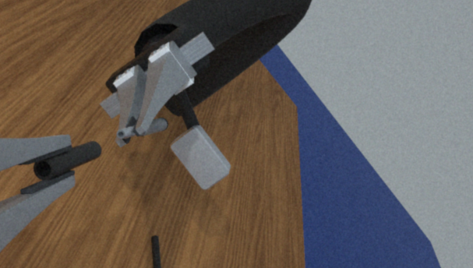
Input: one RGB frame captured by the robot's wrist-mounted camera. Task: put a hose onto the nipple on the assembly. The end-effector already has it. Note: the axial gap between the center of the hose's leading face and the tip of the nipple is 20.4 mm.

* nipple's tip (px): x=120, y=134
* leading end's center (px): x=93, y=150
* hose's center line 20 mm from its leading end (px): x=72, y=157
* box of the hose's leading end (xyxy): [84, 140, 101, 159]
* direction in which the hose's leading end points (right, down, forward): [0.20, -0.08, 0.98]
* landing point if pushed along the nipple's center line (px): x=110, y=144
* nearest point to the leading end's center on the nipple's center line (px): x=104, y=138
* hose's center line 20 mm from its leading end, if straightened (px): x=72, y=155
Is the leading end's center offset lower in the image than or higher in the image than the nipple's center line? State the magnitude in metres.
0.0041 m lower
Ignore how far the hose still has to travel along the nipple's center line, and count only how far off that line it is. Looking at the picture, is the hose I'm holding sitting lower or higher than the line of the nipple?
lower
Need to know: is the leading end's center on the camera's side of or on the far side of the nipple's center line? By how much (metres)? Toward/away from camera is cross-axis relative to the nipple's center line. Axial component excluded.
0.0069 m to the far side
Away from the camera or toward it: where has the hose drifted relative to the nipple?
Away from it
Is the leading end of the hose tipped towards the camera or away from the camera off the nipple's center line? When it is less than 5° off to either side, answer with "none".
none
